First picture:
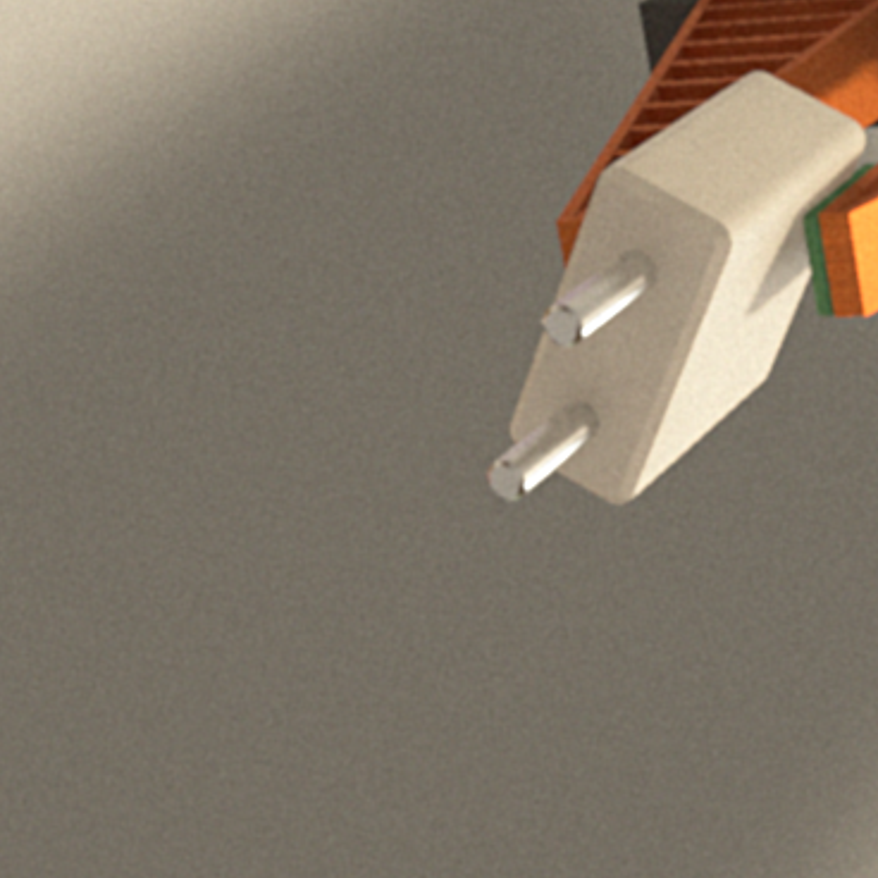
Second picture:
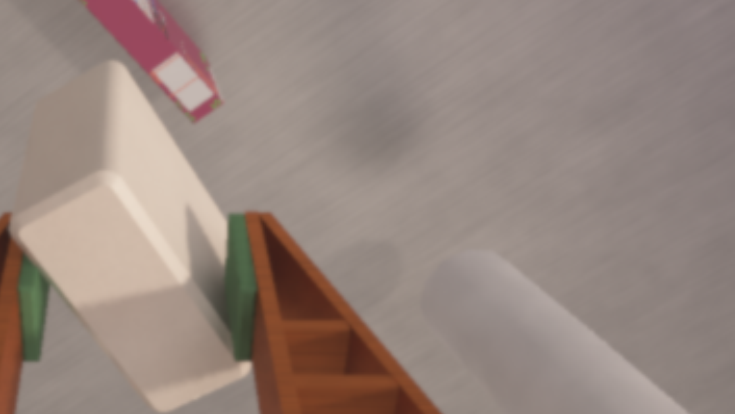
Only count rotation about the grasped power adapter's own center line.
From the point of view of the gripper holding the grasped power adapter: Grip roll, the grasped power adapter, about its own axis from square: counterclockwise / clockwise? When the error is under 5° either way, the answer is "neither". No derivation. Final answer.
Counterclockwise
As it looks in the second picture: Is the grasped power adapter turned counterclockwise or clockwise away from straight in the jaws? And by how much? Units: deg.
Counterclockwise, 31°
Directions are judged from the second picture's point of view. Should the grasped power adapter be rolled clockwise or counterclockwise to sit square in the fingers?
Clockwise
